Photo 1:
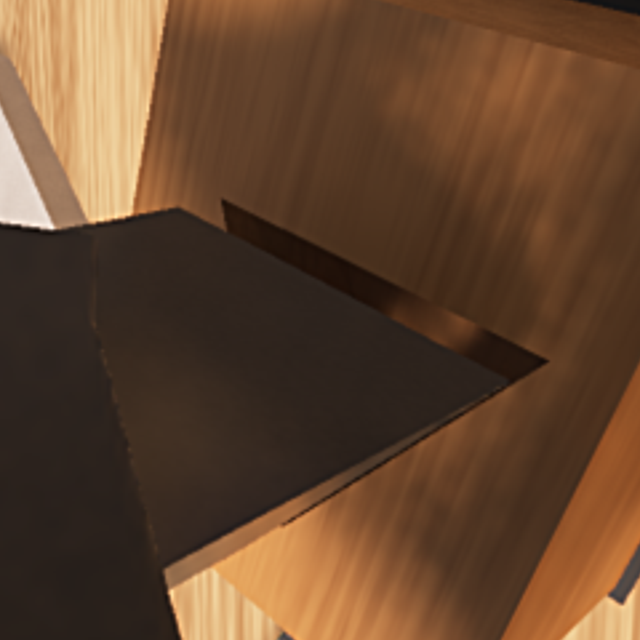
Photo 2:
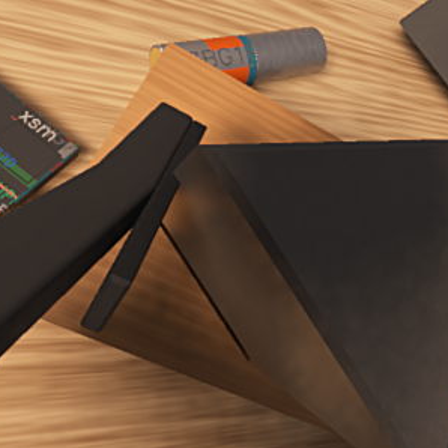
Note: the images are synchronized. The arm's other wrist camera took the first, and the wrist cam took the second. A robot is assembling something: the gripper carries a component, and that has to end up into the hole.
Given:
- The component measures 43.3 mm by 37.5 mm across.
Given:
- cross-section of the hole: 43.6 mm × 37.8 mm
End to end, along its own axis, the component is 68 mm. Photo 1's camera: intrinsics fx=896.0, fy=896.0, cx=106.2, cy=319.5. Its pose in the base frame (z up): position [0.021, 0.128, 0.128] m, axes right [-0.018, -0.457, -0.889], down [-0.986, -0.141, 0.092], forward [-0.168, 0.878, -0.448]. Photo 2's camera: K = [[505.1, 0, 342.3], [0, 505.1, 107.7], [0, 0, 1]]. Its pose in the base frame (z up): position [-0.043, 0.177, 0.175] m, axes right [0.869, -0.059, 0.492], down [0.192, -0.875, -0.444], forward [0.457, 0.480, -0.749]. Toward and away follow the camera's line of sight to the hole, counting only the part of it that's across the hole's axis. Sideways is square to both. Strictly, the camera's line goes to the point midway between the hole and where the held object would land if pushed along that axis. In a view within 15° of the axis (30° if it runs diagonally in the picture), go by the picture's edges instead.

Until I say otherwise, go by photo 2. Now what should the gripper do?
It's lined up and straight, so push it straight in.
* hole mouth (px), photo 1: (332, 364)
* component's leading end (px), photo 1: (297, 378)
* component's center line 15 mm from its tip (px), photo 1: (207, 415)
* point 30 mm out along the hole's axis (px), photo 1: (147, 439)
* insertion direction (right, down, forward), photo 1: [0.75, -0.21, 0.63]
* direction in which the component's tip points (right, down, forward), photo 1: [0.75, -0.21, 0.63]
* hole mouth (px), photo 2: (242, 248)
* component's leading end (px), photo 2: (249, 248)
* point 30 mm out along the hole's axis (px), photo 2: (281, 249)
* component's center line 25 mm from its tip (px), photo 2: (283, 249)
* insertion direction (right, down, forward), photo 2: [-0.41, 0.24, 0.88]
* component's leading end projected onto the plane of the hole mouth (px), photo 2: (242, 248)
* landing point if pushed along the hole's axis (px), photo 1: (332, 364)
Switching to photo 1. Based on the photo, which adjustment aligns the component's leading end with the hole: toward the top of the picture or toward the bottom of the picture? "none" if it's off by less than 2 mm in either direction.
none
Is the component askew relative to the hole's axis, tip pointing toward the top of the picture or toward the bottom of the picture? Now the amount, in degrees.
0 degrees
